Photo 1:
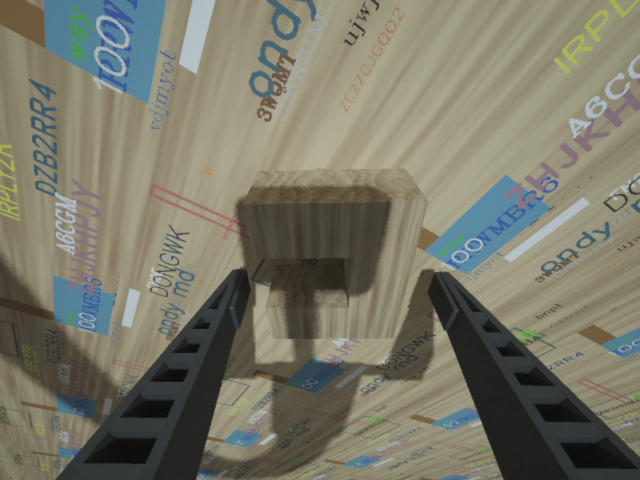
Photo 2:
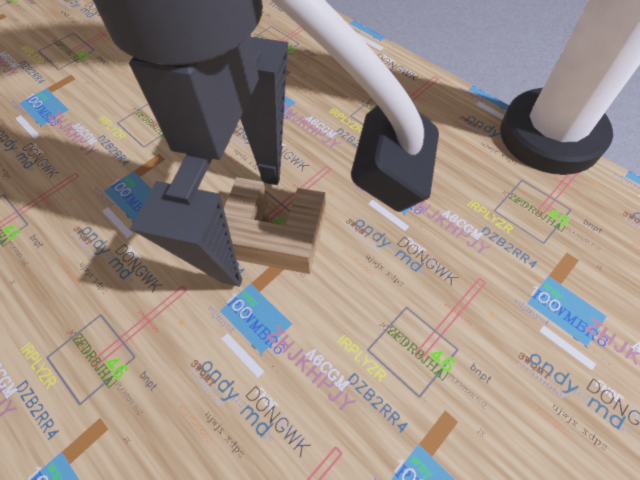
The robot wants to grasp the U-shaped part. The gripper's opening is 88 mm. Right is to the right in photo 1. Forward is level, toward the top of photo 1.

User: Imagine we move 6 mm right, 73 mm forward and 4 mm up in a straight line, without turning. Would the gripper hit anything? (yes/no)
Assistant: no
